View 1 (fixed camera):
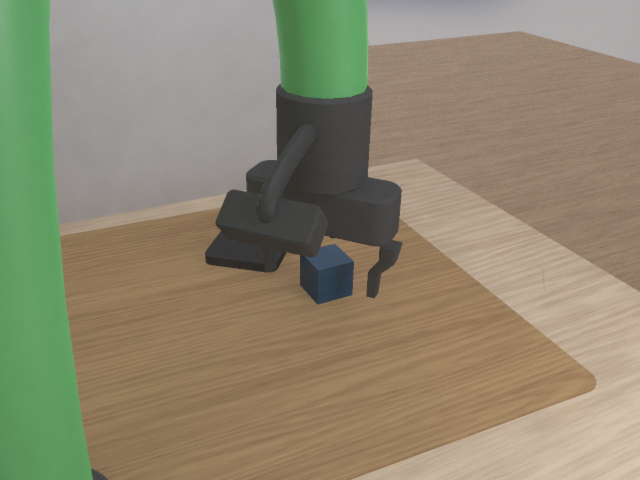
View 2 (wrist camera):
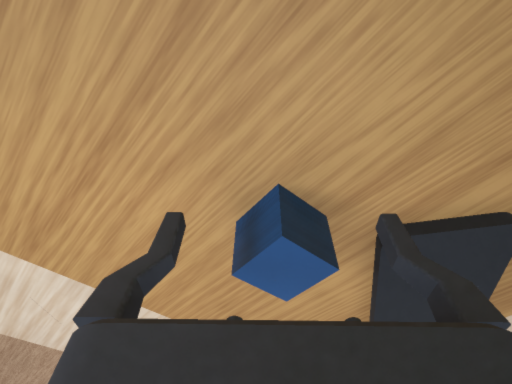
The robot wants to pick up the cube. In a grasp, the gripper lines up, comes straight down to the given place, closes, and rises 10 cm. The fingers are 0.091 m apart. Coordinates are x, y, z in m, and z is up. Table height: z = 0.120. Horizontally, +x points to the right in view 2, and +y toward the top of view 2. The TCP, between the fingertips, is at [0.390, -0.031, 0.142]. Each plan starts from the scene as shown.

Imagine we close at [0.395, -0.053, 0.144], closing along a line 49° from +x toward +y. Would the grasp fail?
No

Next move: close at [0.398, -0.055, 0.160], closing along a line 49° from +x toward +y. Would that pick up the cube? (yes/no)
no

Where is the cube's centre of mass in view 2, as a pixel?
[282, 243]

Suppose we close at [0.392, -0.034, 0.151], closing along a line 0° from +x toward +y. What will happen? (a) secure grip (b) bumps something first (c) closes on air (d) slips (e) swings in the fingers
d

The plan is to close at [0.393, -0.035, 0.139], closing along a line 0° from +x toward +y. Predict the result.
It slips out as the fingers close.

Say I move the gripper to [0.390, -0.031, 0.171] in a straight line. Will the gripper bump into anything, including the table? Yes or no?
No

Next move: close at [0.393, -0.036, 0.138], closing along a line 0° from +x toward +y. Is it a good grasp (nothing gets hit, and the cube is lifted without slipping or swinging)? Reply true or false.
false

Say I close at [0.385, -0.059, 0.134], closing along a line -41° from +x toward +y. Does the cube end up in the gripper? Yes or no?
Yes

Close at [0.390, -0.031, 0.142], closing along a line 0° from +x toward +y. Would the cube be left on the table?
Yes

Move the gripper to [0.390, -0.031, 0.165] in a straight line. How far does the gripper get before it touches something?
All the way

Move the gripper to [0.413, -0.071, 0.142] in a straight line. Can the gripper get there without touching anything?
Yes.

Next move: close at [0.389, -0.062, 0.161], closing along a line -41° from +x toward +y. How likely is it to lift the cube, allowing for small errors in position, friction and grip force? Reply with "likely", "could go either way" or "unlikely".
unlikely

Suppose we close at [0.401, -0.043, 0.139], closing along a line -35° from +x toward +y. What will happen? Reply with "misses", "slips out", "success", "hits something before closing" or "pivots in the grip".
success

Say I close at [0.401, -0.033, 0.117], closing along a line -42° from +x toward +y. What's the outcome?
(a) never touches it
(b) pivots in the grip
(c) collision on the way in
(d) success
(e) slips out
c
